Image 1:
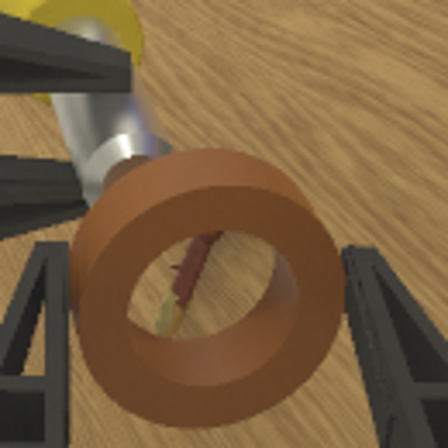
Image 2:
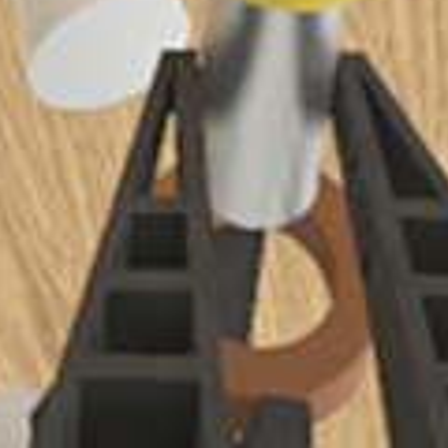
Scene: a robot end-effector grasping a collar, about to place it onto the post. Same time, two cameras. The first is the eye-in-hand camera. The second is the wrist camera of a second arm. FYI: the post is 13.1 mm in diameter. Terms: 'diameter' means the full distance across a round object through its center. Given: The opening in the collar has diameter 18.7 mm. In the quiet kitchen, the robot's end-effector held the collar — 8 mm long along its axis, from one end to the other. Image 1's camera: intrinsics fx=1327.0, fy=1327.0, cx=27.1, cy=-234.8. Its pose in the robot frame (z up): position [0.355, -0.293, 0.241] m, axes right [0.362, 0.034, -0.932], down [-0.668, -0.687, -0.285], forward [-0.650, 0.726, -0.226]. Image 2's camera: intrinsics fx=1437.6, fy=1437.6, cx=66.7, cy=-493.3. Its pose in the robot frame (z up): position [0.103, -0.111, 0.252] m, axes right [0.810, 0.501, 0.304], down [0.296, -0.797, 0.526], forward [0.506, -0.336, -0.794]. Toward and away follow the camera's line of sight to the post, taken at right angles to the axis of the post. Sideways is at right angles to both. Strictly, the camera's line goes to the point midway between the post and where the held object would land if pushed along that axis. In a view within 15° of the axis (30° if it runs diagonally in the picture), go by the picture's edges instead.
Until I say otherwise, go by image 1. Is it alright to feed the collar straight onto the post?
No. Move the collar 2.6 mm left. Then slide it straight on.
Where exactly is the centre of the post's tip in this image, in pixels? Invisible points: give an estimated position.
(136, 187)
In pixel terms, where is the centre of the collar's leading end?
(194, 266)
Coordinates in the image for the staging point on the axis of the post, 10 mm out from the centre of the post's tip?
(155, 233)
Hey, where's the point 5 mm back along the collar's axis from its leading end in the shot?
(206, 293)
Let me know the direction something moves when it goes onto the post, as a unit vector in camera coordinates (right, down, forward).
[-0.15, -0.23, 0.96]
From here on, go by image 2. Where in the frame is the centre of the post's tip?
(253, 179)
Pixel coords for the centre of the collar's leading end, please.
(253, 261)
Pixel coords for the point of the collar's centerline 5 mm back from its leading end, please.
(250, 286)
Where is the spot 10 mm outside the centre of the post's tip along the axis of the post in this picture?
(247, 233)
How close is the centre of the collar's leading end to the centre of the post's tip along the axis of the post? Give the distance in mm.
19.2 mm
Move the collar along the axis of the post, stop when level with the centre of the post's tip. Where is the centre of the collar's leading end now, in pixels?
(266, 160)
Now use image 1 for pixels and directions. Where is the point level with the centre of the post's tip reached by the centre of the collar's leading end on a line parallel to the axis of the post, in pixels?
(153, 175)
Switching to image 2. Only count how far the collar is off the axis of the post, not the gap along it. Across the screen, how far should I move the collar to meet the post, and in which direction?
1.1 mm to the left
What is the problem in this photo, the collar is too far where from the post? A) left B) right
B
